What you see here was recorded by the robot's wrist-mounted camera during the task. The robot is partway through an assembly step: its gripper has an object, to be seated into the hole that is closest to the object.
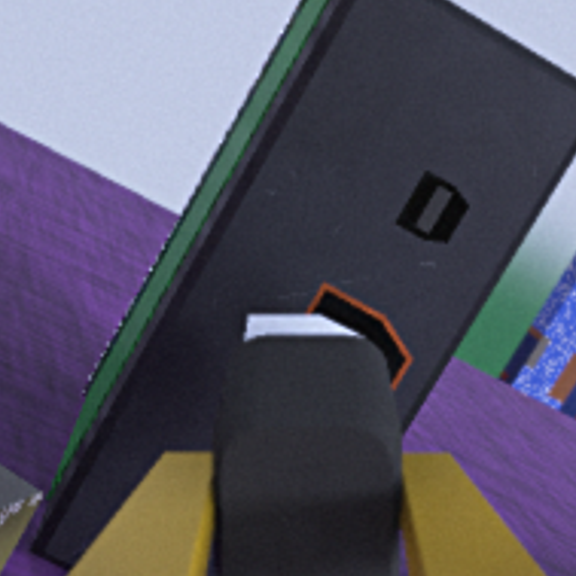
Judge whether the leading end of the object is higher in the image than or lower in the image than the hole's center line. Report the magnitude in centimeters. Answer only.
0.27 cm higher
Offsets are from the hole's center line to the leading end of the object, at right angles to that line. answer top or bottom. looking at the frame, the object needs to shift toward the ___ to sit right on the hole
bottom
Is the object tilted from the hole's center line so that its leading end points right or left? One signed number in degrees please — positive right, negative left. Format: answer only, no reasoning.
2.3
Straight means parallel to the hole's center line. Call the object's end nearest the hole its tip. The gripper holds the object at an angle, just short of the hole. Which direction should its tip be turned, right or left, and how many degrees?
Left, 2.3 degrees
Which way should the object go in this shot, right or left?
It should go right.
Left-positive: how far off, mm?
4.7 mm
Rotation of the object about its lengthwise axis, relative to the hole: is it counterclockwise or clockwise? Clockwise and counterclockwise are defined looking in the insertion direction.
Counterclockwise
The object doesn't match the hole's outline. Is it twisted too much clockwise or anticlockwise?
anticlockwise
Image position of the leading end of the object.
[307, 391]
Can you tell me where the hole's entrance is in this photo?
[335, 377]
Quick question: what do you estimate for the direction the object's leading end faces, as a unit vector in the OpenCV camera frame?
[0.00, -0.26, 0.97]
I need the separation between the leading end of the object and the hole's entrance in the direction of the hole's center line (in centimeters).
1.76
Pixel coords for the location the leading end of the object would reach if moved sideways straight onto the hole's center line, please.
[342, 411]
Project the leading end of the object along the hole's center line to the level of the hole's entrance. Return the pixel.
[302, 358]
